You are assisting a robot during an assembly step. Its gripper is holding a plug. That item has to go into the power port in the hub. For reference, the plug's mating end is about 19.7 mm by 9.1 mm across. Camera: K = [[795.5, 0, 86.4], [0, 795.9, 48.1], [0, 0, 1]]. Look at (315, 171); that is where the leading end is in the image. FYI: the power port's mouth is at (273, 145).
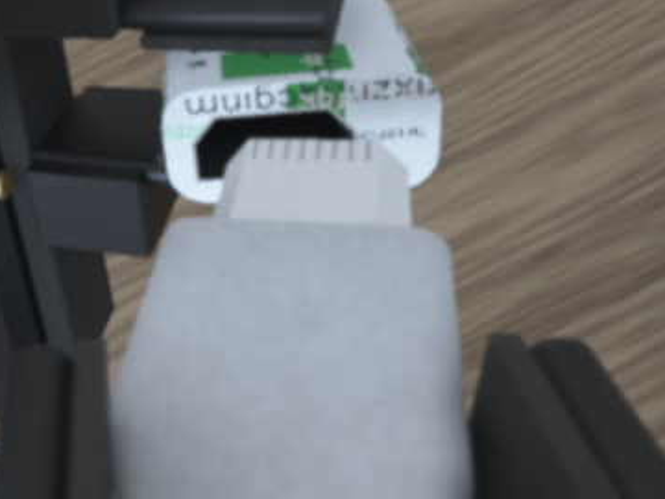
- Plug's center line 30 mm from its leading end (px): (288, 391)
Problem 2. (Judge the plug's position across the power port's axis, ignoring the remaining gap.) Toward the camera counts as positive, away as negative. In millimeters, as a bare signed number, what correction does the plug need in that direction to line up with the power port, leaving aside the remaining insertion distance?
-4
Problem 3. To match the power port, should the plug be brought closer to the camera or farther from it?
Farther
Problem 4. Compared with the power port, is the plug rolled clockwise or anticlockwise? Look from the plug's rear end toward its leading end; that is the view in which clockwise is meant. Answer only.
Anticlockwise
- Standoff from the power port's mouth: 13 mm
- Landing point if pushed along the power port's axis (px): (299, 111)
